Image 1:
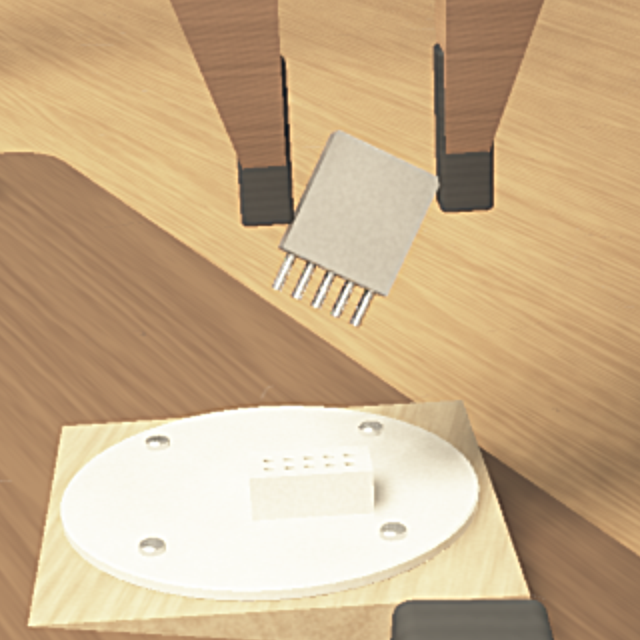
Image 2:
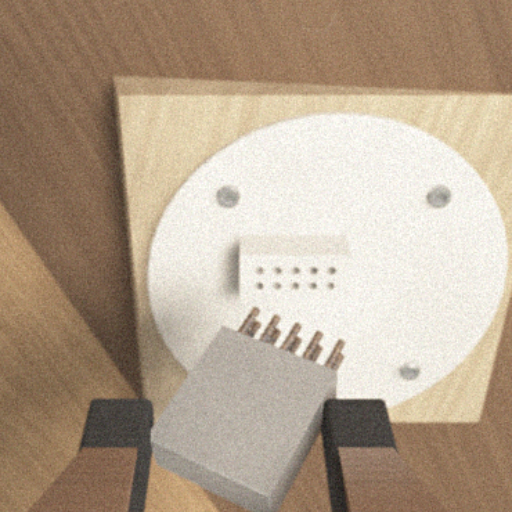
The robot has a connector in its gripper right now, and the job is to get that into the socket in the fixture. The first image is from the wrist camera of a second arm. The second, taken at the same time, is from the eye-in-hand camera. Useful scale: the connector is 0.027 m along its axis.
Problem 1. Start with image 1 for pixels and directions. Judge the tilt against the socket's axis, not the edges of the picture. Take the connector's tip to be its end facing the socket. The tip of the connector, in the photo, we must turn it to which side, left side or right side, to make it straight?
right
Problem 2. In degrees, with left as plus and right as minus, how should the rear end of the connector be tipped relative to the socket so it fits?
+28.0°
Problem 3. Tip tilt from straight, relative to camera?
20.9° toward the camera.
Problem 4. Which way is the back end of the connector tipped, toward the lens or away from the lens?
Away from the lens
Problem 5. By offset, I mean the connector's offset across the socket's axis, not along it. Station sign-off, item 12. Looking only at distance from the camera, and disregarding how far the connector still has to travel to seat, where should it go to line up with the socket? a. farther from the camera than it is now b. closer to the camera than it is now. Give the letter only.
a
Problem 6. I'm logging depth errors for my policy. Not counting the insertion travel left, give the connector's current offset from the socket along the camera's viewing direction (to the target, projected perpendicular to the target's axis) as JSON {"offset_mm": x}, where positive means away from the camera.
{"offset_mm": -10.7}
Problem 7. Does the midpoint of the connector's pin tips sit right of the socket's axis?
yes
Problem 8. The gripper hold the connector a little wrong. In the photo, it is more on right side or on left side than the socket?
Right side
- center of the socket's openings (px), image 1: (309,461)
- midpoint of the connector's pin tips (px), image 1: (315,307)
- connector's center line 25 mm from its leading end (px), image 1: (381,166)
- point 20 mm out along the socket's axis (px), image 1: (303,354)
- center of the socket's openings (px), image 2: (294,279)
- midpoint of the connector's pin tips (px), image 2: (298,332)
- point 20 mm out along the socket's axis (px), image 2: (302,340)
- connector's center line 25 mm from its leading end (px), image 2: (216,467)
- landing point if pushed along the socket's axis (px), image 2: (286,230)
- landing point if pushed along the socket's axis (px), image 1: (324,487)
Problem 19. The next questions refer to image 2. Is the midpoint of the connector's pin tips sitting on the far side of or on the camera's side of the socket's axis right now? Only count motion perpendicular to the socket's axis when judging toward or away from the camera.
camera's side
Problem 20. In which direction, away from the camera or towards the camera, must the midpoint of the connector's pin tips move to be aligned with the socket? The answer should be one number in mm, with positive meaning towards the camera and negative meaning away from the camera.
-11.0
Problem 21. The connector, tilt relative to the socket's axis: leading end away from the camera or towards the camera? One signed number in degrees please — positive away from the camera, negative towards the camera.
-15.4
